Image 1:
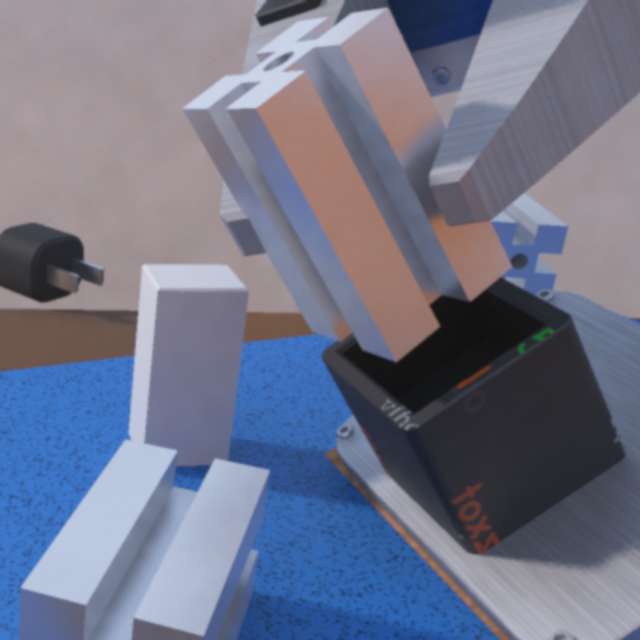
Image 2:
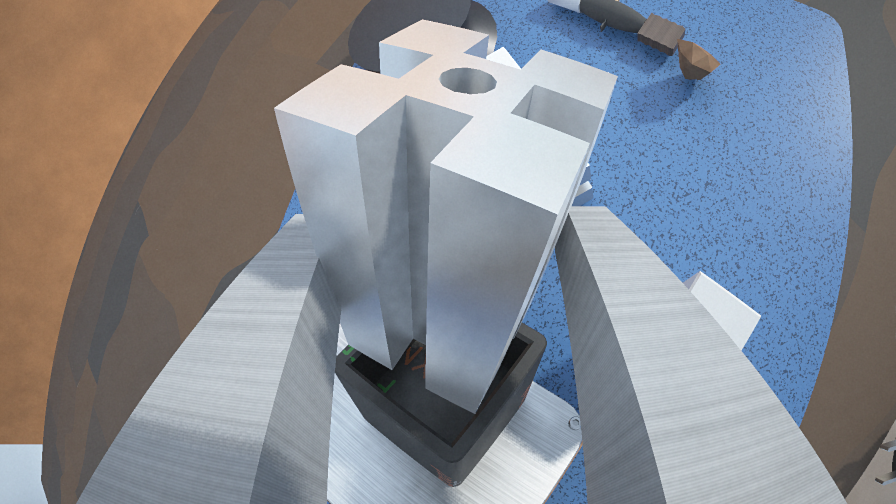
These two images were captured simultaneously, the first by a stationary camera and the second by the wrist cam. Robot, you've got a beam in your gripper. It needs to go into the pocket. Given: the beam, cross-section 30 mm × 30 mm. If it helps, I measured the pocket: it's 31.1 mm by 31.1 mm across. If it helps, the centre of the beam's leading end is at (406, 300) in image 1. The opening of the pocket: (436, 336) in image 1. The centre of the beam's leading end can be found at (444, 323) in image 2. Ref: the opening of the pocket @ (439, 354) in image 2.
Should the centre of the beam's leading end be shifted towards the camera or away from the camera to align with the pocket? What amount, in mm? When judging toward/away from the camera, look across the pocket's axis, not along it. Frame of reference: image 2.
towards, 1.6 mm
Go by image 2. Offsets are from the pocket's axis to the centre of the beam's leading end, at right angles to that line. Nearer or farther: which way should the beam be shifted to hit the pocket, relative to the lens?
Nearer
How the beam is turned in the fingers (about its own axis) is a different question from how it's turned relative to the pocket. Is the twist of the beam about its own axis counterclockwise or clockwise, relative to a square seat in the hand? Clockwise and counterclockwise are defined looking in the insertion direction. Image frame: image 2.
clockwise
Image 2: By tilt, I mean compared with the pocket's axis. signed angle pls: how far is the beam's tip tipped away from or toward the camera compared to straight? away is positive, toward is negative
+4°
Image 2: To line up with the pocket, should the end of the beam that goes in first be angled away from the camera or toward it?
toward
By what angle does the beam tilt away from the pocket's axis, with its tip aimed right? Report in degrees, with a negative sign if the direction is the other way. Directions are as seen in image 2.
-4
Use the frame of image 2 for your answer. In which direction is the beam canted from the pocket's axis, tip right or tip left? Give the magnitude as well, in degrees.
left, 4 deg
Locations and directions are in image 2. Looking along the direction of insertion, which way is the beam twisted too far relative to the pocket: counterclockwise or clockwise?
counterclockwise
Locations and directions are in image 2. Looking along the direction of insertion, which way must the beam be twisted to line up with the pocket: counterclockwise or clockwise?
clockwise
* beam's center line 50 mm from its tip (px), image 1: (294, 91)
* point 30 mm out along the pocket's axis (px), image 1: (381, 224)
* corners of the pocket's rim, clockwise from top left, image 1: (339, 350), (456, 270), (546, 321), (412, 411)
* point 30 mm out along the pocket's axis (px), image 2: (433, 277)
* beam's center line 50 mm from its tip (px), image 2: (463, 126)
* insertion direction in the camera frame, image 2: [0.03, 0.67, 0.75]
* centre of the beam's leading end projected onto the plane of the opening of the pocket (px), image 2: (445, 348)
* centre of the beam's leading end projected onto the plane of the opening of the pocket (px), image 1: (427, 342)
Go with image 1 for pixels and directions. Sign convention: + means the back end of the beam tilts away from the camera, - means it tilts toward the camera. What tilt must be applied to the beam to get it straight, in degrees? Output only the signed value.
-6
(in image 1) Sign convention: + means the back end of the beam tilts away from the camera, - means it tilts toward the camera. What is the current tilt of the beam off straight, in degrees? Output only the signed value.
+6
